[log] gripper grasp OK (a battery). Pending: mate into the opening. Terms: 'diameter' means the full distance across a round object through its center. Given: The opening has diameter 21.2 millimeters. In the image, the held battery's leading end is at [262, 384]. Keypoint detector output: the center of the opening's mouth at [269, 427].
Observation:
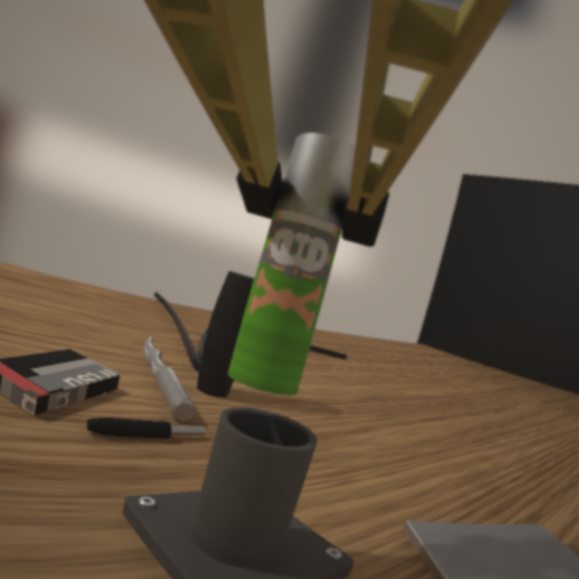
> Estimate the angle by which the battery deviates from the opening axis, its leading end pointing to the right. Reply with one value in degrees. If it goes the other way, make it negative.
1
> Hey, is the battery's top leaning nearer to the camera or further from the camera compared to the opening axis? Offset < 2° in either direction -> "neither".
Further
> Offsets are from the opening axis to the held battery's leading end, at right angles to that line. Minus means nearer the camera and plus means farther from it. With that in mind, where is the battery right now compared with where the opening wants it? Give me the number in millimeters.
+2.2 mm
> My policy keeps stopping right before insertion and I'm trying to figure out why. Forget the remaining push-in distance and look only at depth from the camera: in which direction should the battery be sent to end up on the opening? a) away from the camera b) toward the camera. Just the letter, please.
b
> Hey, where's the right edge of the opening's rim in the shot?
[309, 438]
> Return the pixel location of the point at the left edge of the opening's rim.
[229, 414]
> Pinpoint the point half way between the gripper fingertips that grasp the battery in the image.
[312, 217]
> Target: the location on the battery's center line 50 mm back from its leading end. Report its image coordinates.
[314, 198]
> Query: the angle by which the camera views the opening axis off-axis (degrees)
70°
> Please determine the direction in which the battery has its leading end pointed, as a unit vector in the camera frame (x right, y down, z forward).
[-0.26, 0.95, -0.19]
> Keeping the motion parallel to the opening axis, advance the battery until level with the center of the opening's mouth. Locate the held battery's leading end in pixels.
[252, 419]
